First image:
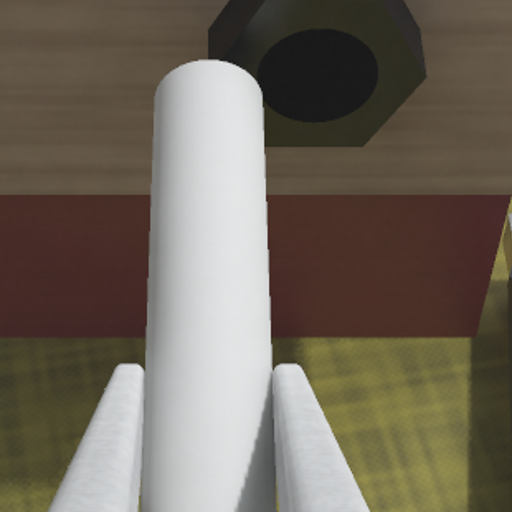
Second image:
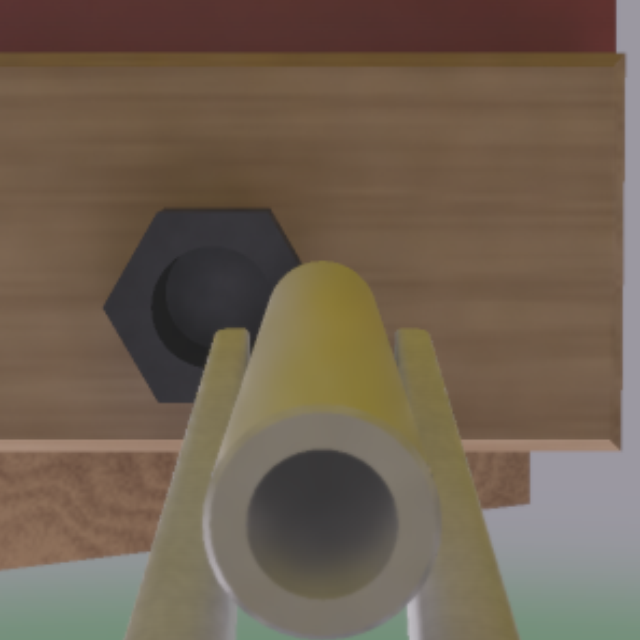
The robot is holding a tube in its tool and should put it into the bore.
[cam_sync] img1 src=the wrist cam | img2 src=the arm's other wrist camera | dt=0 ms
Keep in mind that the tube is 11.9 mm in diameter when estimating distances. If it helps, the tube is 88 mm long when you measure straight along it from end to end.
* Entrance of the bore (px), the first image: [317, 77]
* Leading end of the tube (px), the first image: [208, 102]
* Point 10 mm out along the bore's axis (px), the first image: [321, 140]
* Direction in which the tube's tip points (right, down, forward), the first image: [0.00, -0.80, 0.60]
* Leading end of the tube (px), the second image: [322, 315]
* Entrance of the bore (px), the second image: [212, 307]
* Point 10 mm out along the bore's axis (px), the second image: [205, 318]
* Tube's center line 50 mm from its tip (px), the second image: [322, 394]
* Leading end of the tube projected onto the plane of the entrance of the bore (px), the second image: [322, 311]
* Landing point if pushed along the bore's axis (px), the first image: [208, 74]
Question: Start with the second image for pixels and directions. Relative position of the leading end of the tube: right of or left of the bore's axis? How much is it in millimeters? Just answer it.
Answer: Right, 12 mm
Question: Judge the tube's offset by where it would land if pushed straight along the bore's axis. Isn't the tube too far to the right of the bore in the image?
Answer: Yes
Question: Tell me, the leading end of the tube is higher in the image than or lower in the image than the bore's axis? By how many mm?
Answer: 0 mm
